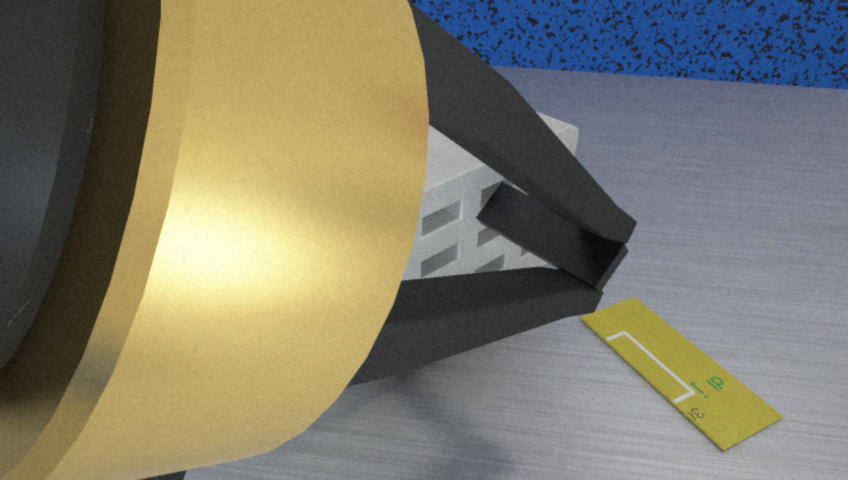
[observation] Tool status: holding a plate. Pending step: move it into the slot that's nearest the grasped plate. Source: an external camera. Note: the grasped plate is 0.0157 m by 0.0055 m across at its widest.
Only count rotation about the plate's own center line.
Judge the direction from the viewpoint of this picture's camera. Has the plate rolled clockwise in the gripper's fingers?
yes

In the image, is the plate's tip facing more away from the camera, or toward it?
away

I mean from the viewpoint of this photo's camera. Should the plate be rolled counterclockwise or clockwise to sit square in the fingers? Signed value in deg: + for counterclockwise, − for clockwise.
19
